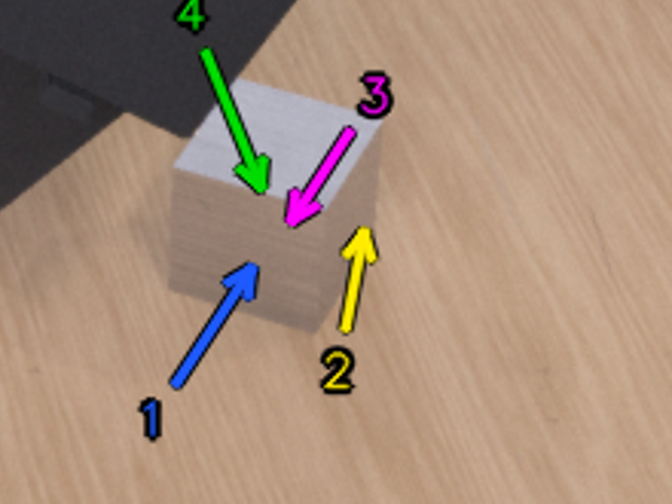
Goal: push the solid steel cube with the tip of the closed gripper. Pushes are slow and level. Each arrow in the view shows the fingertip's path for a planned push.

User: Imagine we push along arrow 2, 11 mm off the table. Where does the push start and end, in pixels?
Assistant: From [345, 328] to [364, 232]

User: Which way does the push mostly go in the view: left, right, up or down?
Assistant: up

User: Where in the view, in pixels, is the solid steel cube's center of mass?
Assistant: [275, 205]

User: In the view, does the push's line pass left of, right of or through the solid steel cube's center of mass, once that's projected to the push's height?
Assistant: Right of it

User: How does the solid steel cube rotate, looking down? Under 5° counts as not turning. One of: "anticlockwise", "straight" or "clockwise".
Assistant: anticlockwise
